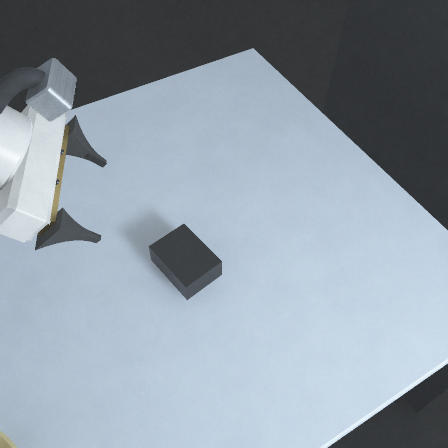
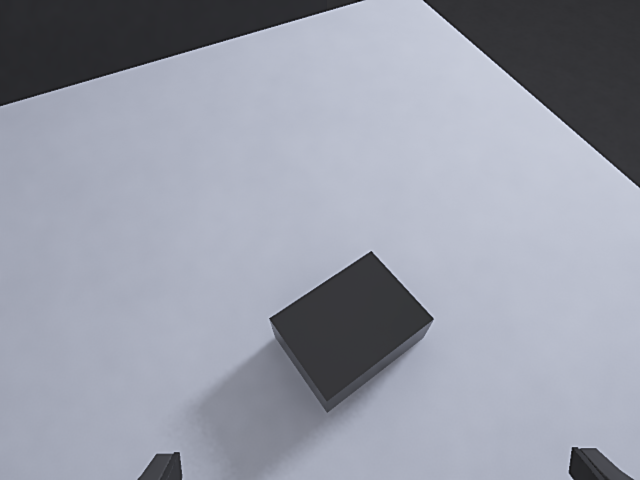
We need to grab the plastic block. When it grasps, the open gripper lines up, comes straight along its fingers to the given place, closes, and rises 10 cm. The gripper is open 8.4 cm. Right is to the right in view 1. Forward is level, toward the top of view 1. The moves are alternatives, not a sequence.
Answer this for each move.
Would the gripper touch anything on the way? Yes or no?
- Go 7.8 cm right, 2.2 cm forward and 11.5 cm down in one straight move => Yes
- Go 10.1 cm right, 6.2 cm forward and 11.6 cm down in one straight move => Yes
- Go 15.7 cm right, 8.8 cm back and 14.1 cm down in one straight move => Yes
